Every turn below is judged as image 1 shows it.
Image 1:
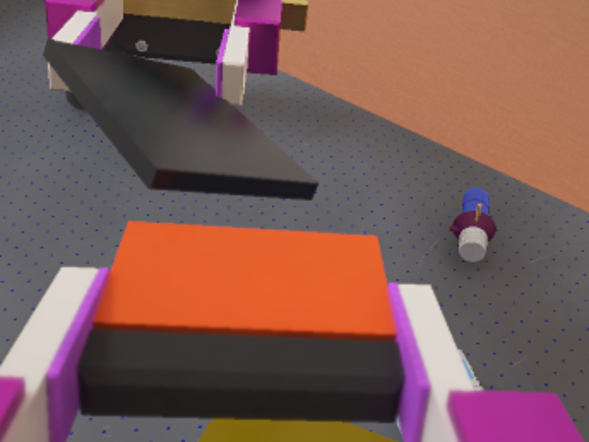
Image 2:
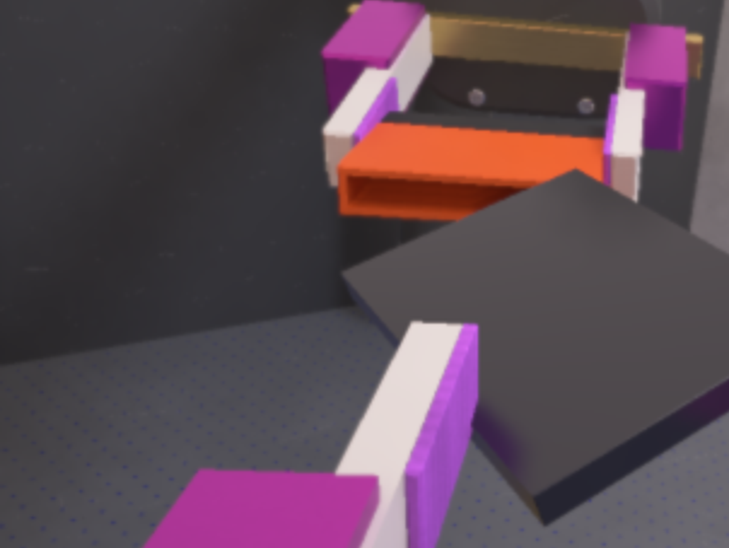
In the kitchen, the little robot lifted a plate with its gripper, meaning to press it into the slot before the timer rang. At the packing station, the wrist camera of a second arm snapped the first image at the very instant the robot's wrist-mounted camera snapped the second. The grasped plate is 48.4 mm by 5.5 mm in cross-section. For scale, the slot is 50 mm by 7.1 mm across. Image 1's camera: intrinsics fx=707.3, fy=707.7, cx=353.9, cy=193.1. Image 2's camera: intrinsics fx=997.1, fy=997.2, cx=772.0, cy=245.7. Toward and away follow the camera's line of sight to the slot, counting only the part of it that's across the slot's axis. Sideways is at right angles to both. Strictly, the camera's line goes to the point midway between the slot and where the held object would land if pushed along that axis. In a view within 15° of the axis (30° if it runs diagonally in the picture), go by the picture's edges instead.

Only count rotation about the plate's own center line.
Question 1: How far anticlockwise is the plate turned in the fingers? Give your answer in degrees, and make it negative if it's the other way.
-19

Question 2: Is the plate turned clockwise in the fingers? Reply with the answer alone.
Yes
